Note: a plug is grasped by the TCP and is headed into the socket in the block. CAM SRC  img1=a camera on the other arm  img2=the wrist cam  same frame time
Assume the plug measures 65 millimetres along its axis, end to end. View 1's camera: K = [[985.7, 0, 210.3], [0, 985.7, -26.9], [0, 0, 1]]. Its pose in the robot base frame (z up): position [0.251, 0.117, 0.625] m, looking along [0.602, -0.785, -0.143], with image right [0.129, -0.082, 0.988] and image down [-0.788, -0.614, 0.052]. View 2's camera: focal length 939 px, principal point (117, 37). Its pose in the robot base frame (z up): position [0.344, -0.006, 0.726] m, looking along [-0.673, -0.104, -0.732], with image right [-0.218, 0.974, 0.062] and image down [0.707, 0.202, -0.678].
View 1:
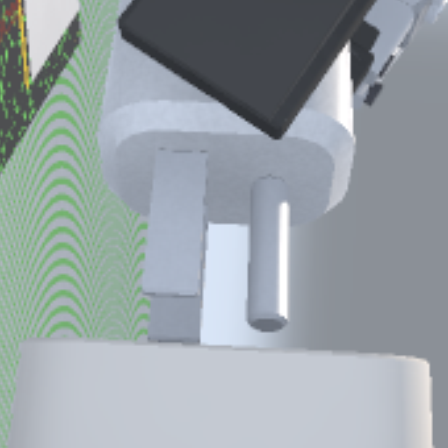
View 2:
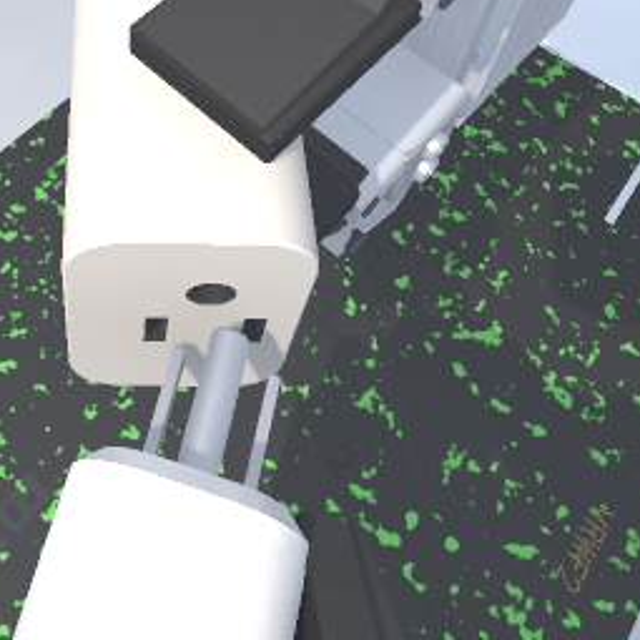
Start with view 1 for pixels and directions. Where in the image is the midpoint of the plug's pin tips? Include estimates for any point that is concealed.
(215, 322)

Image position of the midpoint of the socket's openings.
(254, 356)

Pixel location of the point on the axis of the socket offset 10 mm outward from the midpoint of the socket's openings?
(257, 267)

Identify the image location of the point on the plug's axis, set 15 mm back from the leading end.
(222, 206)

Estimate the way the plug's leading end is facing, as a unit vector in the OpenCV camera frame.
[-0.06, 0.73, -0.68]

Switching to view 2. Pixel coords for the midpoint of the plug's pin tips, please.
(228, 352)

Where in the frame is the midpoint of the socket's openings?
(207, 314)

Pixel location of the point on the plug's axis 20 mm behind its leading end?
(186, 514)

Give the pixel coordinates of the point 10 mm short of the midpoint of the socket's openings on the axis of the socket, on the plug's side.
(211, 394)

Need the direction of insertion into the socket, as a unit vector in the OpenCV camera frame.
[0.01, -0.77, 0.64]

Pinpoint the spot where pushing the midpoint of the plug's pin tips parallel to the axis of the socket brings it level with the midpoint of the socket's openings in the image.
(227, 328)

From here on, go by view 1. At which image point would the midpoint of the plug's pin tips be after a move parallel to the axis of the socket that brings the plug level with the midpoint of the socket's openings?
(214, 351)

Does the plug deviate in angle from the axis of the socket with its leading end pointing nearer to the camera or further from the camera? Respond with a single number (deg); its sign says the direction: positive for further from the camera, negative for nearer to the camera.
-18

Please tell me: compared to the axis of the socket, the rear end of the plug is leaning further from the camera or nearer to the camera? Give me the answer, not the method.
further

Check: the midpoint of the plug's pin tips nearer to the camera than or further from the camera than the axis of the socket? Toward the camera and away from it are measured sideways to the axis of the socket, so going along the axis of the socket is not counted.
nearer

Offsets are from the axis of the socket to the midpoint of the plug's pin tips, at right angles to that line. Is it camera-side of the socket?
Yes.

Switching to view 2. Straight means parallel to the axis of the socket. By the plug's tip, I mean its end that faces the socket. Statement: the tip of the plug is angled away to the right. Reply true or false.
true

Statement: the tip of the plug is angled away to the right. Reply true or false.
true
